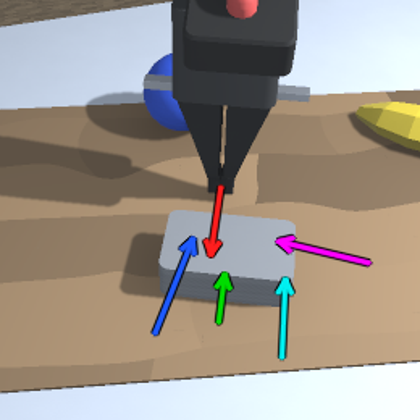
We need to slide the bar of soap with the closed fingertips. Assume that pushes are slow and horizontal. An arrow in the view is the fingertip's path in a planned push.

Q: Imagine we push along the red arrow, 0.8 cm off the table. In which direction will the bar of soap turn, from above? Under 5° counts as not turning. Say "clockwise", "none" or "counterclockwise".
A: counterclockwise

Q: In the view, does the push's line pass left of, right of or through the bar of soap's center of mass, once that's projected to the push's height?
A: Left of it

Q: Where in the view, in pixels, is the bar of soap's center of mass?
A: (228, 257)

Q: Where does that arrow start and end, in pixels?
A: From (220, 187) to (210, 254)
